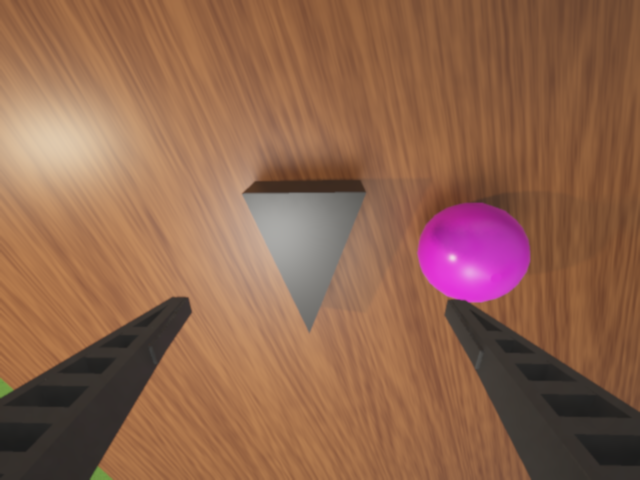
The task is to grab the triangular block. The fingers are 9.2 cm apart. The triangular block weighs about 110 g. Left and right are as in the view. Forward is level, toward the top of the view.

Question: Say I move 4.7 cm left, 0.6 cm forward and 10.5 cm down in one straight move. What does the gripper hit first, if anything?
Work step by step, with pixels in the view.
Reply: Path of the gripper's tip: [316, 305] to [253, 202]
Height above the table: 11.0 cm to 0.5 cm
After 8.4 cm, a finger hits the triangular block at [340, 224].
Answer: The triangular block
